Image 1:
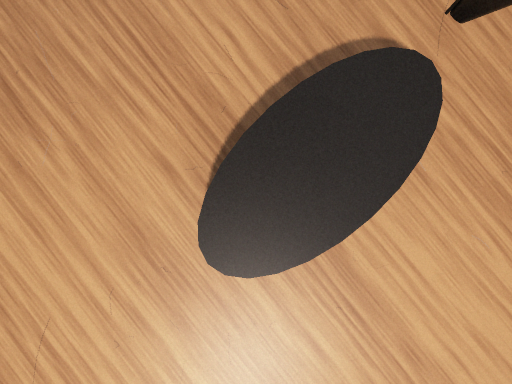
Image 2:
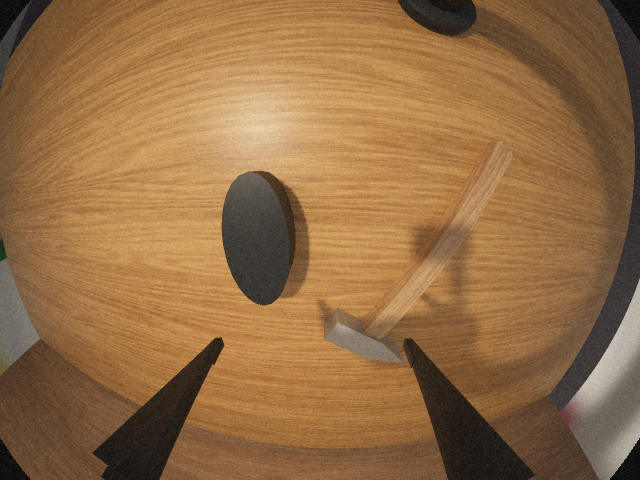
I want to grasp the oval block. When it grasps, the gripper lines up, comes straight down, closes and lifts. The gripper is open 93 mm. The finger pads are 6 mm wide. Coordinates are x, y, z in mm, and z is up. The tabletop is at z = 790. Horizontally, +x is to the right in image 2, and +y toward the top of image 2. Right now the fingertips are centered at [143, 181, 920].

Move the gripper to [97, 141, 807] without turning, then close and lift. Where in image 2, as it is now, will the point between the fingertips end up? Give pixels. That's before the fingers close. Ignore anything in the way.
[272, 295]

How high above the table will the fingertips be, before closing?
17 mm

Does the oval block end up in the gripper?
No.
